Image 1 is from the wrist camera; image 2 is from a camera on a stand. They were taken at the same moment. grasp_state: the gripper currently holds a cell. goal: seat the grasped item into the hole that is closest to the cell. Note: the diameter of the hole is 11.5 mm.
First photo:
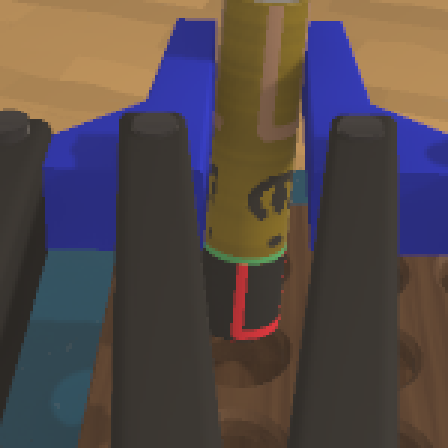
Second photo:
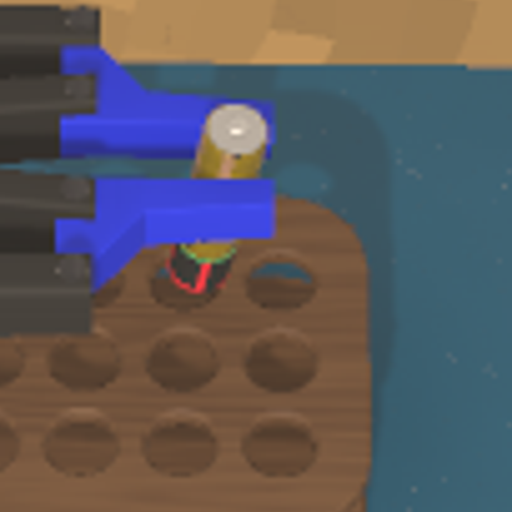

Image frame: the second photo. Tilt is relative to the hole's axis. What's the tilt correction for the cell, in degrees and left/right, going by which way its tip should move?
8° right

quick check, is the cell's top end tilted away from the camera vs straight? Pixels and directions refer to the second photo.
no

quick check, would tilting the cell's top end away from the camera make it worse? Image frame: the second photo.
no

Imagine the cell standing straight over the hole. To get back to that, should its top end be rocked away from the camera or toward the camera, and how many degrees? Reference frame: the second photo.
Away from the camera, 3 degrees.

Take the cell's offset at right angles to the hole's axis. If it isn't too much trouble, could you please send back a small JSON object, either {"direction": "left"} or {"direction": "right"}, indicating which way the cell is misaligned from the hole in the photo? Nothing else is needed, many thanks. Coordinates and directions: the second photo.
{"direction": "right"}
